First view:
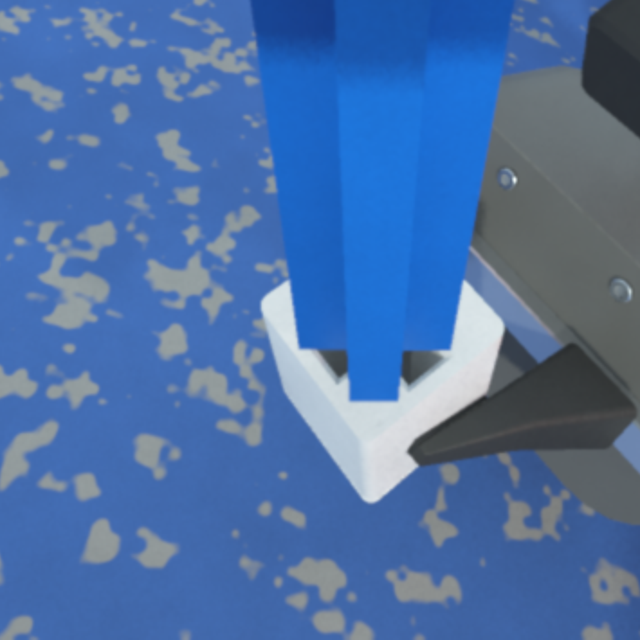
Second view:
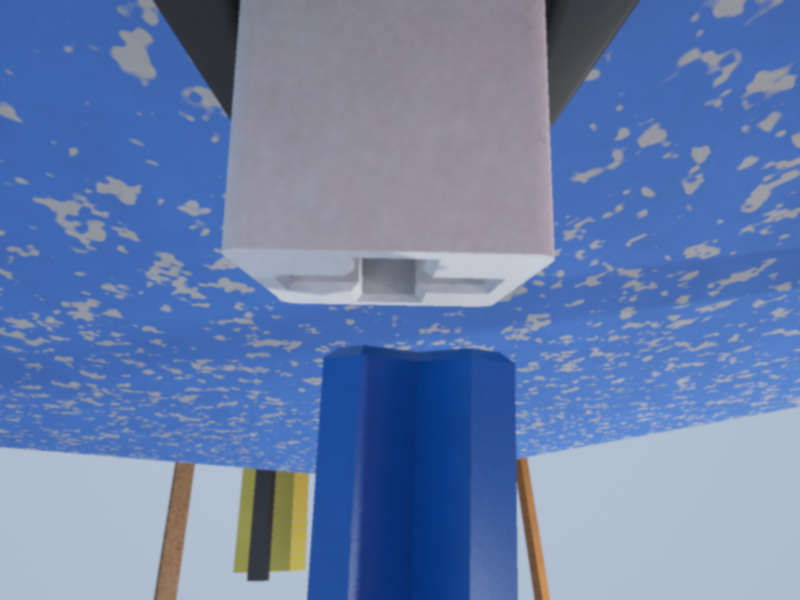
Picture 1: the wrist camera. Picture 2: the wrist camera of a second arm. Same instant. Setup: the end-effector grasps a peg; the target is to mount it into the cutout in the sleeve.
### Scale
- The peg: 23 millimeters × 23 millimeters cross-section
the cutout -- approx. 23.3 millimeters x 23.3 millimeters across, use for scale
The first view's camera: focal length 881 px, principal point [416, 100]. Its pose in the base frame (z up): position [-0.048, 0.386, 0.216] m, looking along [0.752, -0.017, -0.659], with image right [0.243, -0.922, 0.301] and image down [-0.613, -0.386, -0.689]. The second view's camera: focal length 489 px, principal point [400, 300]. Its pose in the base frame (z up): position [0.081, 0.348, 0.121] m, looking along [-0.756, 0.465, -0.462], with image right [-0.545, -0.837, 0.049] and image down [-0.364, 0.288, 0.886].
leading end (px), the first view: [375, 331]
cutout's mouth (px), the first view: [381, 315]
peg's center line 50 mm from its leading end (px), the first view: [379, 137]
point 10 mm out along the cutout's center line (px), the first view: [381, 290]
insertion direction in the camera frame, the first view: [-0.03, 0.60, 0.80]
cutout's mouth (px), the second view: [388, 285]
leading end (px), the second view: [419, 354]
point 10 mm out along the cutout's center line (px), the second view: [387, 371]
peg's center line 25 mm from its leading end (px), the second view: [413, 577]
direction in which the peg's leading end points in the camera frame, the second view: [0.04, -0.98, 0.21]
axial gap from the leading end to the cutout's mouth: 7.8 mm
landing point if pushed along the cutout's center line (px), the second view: [420, 292]
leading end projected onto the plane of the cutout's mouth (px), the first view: [375, 349]
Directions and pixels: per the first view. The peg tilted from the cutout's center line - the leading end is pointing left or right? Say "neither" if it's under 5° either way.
neither
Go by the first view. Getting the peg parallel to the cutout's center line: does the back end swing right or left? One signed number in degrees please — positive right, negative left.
-1
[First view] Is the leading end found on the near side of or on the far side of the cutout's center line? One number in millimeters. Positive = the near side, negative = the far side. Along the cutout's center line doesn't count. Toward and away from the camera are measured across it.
5.8
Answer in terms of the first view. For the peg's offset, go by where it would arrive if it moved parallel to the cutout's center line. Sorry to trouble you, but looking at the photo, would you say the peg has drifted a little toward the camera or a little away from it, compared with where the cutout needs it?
toward
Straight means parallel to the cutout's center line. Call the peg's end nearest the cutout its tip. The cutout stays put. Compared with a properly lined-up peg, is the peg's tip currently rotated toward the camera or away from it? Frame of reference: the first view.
The tip is rotated 3° toward the camera.
